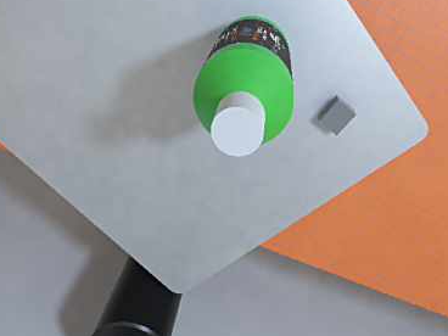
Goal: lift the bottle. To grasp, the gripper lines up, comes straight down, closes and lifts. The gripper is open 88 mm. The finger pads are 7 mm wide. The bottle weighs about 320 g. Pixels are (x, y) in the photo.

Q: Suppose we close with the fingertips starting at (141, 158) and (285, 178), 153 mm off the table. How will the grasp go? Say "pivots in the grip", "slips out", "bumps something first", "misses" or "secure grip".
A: misses
